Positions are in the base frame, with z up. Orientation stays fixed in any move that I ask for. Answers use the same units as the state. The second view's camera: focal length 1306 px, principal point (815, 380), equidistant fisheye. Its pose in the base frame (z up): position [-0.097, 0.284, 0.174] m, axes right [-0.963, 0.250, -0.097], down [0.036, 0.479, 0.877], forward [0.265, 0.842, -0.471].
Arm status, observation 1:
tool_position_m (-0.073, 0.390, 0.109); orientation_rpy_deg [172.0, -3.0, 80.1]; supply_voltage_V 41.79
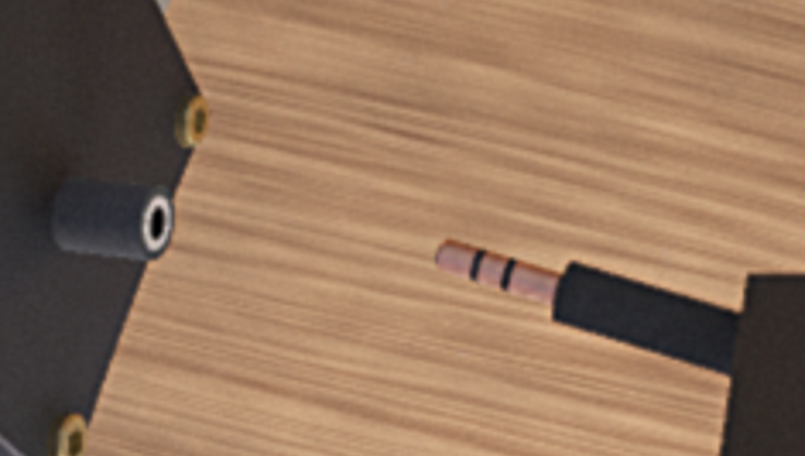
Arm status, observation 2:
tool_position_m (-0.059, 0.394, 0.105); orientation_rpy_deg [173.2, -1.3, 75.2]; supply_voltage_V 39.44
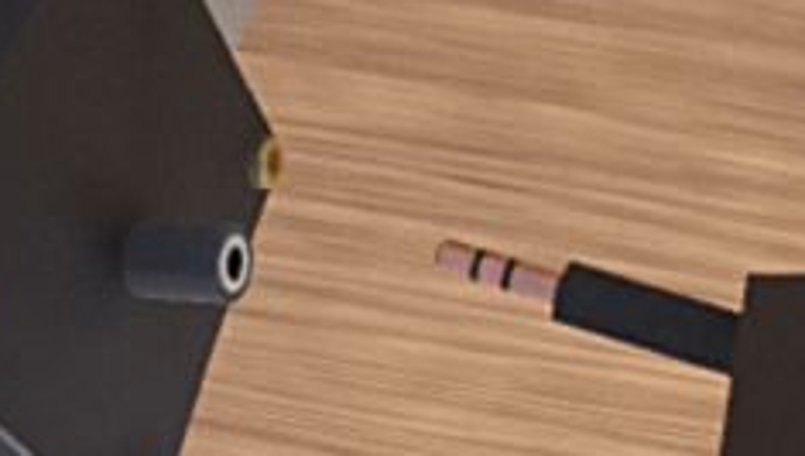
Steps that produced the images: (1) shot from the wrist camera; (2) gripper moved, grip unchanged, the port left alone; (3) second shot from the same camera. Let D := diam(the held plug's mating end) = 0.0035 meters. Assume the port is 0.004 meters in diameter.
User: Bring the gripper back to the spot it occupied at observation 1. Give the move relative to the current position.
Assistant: (-0.014, -0.004, 0.004)

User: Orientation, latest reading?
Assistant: [173.2, -1.3, 75.2]
